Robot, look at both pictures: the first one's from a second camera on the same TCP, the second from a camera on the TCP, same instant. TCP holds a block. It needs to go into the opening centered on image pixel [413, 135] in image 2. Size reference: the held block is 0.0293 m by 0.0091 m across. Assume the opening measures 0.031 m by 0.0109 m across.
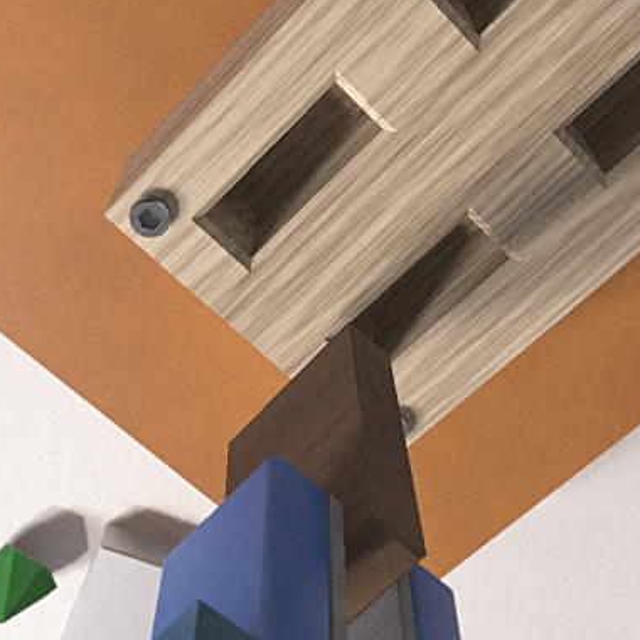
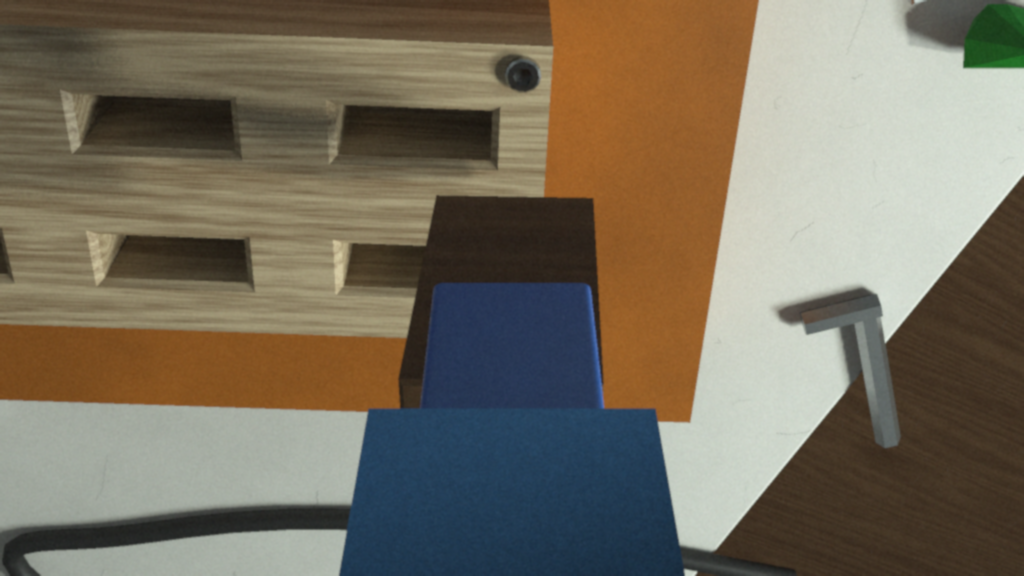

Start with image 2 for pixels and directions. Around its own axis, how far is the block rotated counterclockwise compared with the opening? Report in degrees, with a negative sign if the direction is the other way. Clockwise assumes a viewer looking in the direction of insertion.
+2
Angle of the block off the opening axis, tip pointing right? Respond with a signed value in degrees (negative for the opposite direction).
+2
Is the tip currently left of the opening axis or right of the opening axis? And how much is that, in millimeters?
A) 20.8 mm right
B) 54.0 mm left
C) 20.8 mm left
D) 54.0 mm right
A
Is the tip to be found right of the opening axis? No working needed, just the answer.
yes
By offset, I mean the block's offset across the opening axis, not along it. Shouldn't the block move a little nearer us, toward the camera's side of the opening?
Yes
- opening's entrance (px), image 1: [422, 300]
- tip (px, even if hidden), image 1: [307, 398]
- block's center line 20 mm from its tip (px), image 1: [310, 458]
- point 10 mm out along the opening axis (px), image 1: [426, 325]
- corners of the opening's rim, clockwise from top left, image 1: [335, 338], [468, 218], [511, 261], [378, 377]
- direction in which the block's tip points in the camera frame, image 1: [-0.03, -0.51, 0.86]
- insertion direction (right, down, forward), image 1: [0.00, -0.53, 0.85]
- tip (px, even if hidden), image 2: [514, 216]
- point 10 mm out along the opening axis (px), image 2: [409, 157]
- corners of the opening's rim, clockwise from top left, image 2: [334, 107], [492, 113], [490, 163], [336, 157]
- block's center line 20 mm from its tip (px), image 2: [510, 270]
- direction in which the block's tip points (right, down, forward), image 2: [0.04, -0.53, 0.85]
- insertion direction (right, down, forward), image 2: [0.00, -0.53, 0.85]
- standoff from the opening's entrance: 18.1 mm
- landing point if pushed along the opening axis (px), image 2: [514, 173]
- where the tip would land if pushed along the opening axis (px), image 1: [307, 349]
